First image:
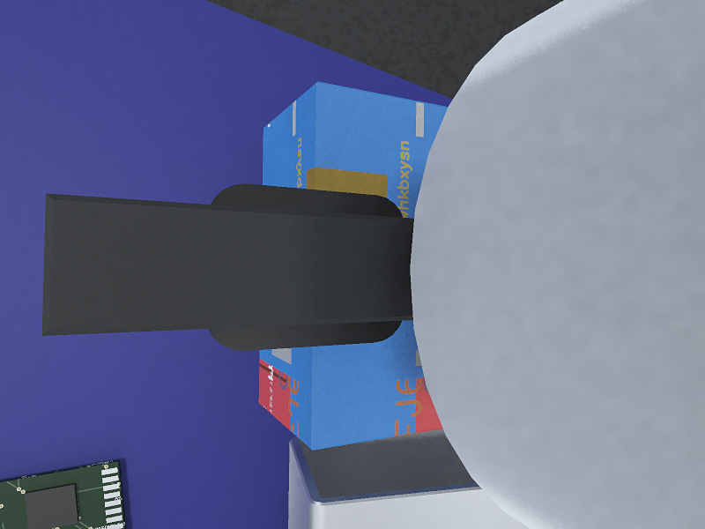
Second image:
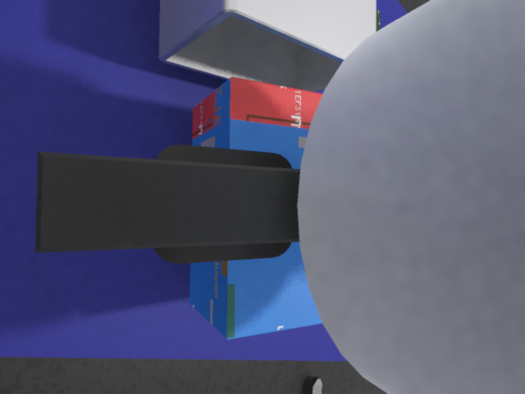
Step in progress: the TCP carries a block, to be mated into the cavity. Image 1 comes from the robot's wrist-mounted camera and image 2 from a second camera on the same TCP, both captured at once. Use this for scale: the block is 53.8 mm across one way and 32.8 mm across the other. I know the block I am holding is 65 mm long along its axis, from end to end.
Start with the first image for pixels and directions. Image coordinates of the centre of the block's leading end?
(395, 409)
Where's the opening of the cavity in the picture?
(425, 453)
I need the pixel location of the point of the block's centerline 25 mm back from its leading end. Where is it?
(396, 298)
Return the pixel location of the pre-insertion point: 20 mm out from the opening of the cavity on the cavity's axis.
(426, 366)
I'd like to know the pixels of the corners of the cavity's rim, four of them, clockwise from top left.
(298, 438), (495, 424), (576, 472), (320, 498)
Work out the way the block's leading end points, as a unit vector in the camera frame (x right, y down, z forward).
[-0.01, 1.00, -0.02]
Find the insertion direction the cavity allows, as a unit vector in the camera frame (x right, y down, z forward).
[-0.01, 1.00, -0.02]
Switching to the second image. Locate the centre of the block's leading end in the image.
(289, 106)
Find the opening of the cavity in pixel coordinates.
(271, 67)
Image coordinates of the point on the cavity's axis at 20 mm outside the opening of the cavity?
(271, 132)
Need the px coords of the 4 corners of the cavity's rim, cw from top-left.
(165, 60), (230, 15), (369, 74), (295, 97)
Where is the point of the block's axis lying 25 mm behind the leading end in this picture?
(288, 184)
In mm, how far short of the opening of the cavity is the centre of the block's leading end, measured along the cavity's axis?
11 mm
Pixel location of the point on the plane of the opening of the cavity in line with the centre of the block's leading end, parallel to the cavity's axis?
(289, 73)
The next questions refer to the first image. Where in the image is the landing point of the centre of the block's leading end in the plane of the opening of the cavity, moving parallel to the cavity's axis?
(394, 456)
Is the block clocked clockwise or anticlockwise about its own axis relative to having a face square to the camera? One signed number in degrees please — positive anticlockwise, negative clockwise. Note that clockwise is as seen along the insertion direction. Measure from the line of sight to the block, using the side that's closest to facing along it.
31
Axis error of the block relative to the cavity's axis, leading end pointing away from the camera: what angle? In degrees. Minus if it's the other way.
0
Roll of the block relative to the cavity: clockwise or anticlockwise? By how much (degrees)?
13° anticlockwise
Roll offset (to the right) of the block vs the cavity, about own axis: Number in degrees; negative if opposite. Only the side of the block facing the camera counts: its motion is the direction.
13
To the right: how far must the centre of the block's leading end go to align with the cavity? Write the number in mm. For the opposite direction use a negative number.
7
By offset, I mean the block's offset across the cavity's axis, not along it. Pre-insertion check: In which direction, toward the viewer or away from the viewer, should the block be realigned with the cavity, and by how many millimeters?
Away from the viewer, 3 mm
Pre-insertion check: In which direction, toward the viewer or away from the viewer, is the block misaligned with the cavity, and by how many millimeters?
Toward the viewer, 3 mm
